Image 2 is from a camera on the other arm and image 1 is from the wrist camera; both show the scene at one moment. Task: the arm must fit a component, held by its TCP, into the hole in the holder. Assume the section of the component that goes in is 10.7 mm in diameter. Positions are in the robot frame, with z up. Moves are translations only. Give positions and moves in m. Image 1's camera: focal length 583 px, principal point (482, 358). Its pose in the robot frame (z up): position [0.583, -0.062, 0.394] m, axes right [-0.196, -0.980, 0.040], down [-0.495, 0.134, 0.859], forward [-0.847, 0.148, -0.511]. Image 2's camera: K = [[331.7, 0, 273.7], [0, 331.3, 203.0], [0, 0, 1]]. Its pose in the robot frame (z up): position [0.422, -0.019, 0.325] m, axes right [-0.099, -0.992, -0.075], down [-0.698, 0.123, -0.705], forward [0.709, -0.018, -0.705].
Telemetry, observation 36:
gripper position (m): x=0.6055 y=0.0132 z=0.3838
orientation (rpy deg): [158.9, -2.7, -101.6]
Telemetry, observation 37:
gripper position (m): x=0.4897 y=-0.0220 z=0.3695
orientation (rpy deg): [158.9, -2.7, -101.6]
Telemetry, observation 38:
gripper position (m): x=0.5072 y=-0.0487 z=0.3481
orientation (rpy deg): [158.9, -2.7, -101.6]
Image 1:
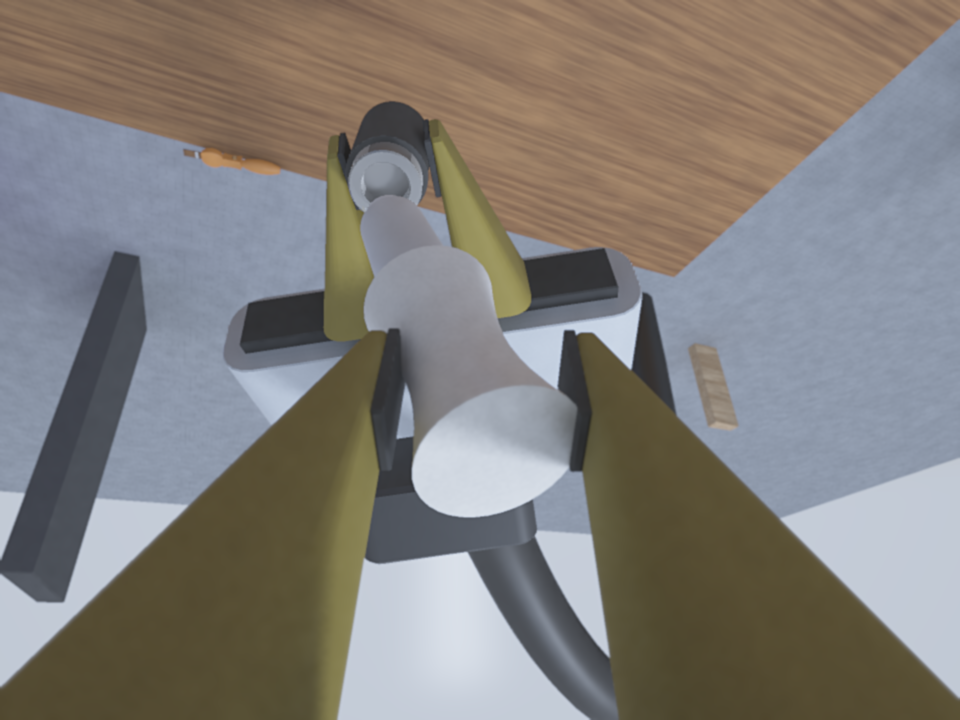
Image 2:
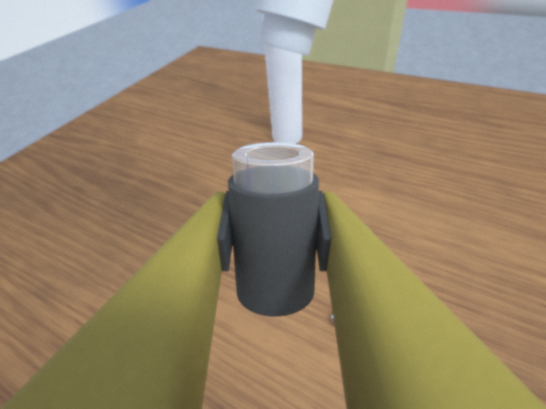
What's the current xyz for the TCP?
x=0.5072 y=-0.0487 z=0.3481
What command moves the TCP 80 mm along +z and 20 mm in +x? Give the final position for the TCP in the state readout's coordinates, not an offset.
x=0.5272 y=-0.0487 z=0.4281
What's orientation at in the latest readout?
[158.9, -2.7, -101.6]
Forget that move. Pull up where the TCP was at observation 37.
x=0.4897 y=-0.0220 z=0.3695
